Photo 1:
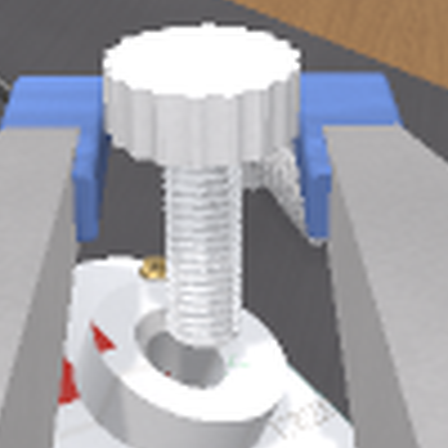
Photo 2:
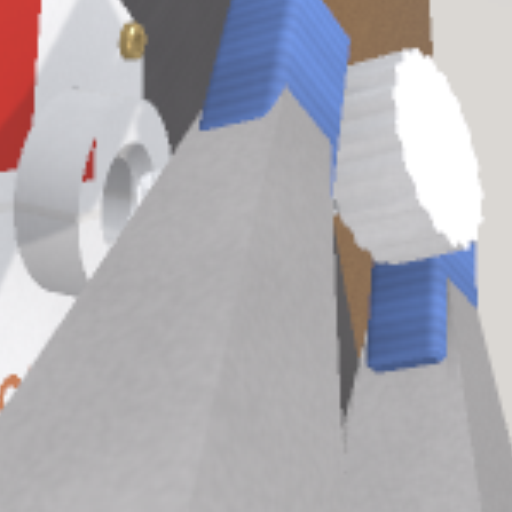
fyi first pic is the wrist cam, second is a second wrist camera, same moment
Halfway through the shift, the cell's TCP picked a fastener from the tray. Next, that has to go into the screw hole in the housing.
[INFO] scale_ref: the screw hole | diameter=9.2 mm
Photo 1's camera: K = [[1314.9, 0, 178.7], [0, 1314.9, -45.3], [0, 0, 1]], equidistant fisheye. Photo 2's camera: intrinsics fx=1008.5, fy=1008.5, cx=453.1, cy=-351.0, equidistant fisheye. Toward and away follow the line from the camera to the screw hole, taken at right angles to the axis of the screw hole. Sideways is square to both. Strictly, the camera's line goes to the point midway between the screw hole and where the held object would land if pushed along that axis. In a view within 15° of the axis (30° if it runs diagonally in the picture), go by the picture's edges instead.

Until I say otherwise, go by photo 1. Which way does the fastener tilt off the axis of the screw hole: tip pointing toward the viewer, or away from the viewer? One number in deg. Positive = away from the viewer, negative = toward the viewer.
-2

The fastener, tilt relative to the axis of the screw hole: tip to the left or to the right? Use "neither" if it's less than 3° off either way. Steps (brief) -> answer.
Tip at [204, 328]
30 mm back along its center line: [202, 67]
If it were straight, that would be at [307, 98]
The difference has a component of 109.2 px to the left
At about 10.4 px/mm, that's 109.2 / 10.4 = 10.5 mm
Its back end leans asin(10.5 / 30) = 20° that way, so its tip points to the right
Answer: right

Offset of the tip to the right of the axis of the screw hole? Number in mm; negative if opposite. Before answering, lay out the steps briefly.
Tip at [204, 328], screw hole at [191, 347]
Gap along the axis ≈ 2.9 mm
Pushed straight in, it lands at [195, 348]
Its miss has a component of 3.7 px to the right
Scale that way ≈ 9.29 px/mm
Offset = 3.7 / 9.29 = 0.4 mm
Answer: 0.4
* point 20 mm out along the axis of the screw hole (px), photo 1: [256, 203]
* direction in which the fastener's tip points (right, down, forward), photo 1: [0.01, 0.96, 0.29]
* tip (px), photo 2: [157, 208]
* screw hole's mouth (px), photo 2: [129, 202]
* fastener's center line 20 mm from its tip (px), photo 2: [331, 174]
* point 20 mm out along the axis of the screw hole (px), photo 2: [320, 228]
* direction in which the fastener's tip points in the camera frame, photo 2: [-0.92, 0.37, 0.16]
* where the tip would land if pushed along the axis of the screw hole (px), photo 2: [130, 204]

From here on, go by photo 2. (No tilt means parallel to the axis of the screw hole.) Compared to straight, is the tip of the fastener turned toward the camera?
No

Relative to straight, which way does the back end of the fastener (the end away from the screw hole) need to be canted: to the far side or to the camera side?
Far side
